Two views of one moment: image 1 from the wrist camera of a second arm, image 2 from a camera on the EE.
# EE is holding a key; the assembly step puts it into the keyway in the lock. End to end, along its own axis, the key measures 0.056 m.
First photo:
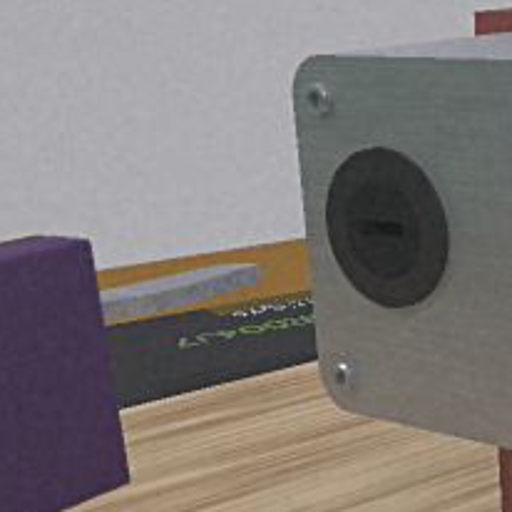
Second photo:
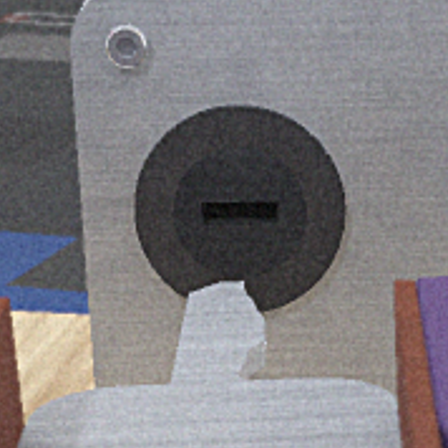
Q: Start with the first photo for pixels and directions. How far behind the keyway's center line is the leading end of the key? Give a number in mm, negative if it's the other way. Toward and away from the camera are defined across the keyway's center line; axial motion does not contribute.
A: +0.3

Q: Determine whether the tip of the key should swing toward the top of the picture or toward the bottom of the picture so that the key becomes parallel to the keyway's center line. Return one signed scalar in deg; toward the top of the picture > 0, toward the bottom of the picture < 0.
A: +1

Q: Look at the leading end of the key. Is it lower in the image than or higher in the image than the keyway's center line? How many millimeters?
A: lower, 1.1 mm

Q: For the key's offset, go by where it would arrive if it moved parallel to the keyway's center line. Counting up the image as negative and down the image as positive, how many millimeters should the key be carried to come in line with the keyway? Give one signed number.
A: -1.1 mm

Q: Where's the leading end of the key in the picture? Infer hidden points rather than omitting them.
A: [254, 272]

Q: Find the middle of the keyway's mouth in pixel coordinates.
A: [382, 229]

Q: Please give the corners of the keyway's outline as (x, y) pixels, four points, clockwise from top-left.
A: [360, 218], [403, 223], [404, 241], [362, 235]

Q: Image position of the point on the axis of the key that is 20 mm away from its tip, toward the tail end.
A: [113, 305]

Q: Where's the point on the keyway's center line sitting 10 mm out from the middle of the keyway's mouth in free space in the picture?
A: [327, 243]

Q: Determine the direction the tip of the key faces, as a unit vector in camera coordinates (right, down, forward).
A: [0.60, -0.27, 0.75]

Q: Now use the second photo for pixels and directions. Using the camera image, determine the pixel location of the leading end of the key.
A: [232, 293]

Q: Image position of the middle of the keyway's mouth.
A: [239, 213]

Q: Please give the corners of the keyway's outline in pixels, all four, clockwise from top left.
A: [201, 202], [277, 201], [278, 224], [202, 225]

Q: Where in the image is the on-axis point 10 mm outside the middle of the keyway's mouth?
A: [236, 242]

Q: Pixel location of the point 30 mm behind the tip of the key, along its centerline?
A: [217, 408]

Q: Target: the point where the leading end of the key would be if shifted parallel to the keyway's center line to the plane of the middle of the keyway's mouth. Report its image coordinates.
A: [240, 224]

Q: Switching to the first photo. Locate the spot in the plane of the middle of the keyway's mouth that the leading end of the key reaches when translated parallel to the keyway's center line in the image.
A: [383, 238]
